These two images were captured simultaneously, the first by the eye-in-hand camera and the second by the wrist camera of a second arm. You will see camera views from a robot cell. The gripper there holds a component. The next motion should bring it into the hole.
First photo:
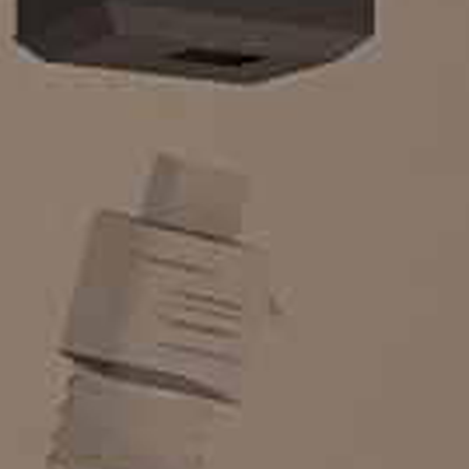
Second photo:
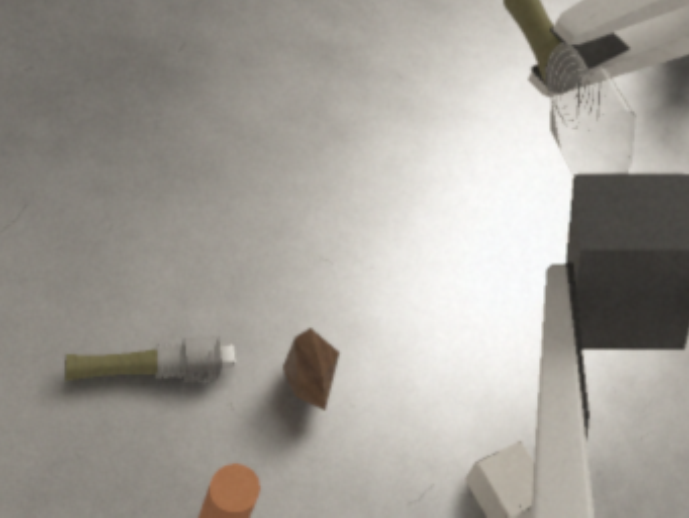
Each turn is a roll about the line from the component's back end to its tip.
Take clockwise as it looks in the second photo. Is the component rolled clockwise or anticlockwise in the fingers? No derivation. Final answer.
Anticlockwise
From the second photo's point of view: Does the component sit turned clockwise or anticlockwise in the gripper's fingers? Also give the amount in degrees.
Anticlockwise, 17 degrees
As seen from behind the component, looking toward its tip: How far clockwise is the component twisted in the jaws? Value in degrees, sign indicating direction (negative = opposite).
17
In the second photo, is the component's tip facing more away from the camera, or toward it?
Toward
